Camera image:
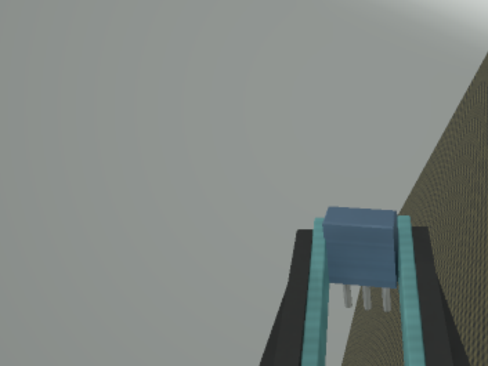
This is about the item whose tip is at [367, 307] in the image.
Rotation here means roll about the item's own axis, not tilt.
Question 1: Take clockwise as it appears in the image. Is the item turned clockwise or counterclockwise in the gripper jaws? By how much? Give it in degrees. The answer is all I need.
Clockwise, 10.7 degrees
